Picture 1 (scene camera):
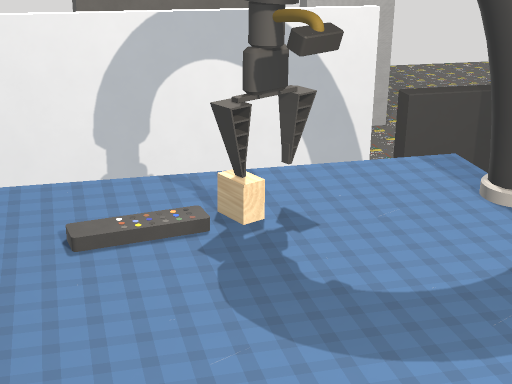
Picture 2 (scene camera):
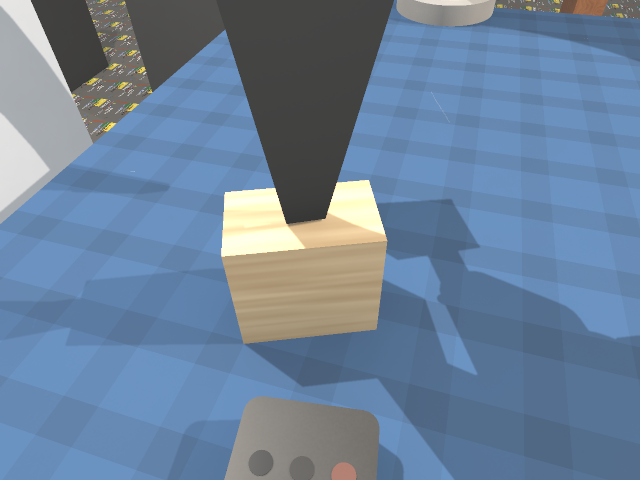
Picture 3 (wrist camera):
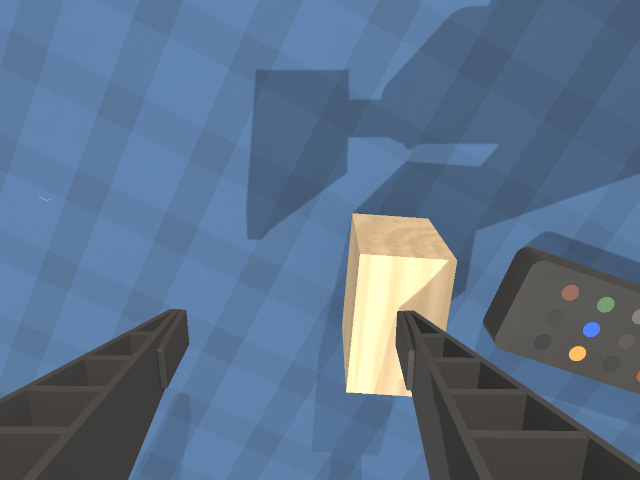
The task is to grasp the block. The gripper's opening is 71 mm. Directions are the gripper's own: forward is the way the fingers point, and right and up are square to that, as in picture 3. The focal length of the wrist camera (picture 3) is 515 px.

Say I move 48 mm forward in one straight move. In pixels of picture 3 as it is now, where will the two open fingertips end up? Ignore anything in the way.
(216, 273) and (381, 274)

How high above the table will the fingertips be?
3 mm

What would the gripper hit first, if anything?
The block

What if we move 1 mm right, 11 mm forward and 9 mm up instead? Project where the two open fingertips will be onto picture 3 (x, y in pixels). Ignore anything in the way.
(196, 289) and (395, 290)
